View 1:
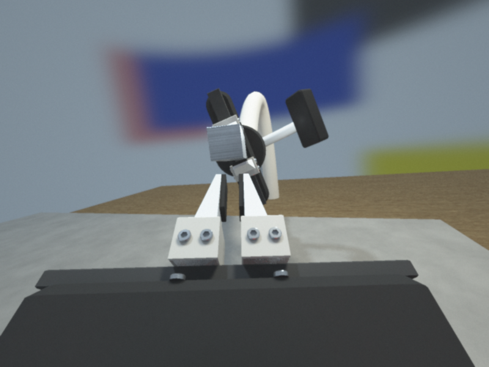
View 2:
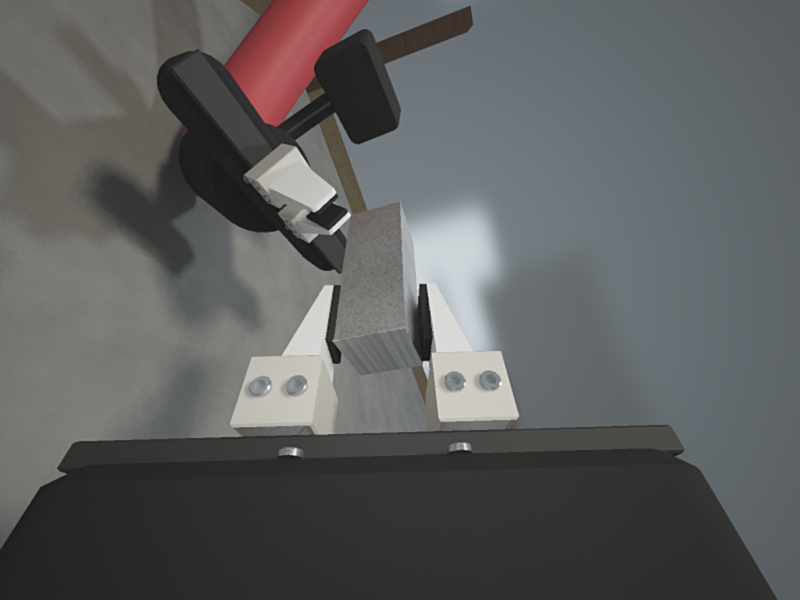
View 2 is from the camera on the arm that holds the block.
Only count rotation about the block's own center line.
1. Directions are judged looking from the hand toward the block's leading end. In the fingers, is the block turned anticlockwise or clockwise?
anticlockwise
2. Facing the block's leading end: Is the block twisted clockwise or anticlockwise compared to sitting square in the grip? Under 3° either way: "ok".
clockwise
